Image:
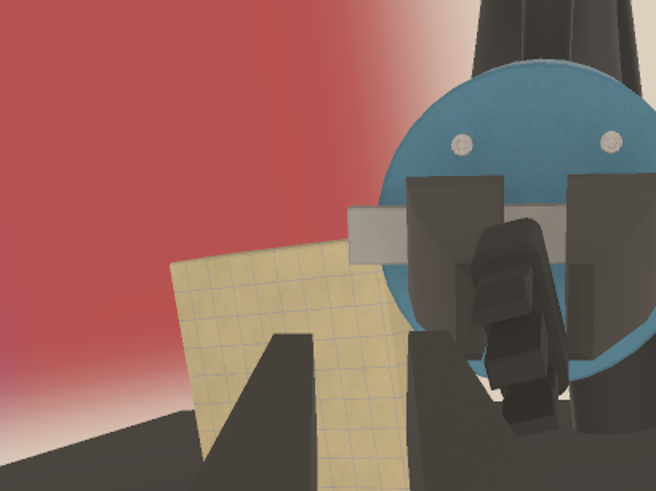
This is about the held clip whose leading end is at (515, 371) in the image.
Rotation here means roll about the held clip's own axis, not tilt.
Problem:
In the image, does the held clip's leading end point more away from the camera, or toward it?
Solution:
toward

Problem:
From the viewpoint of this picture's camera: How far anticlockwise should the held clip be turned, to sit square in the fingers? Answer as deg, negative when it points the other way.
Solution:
-14
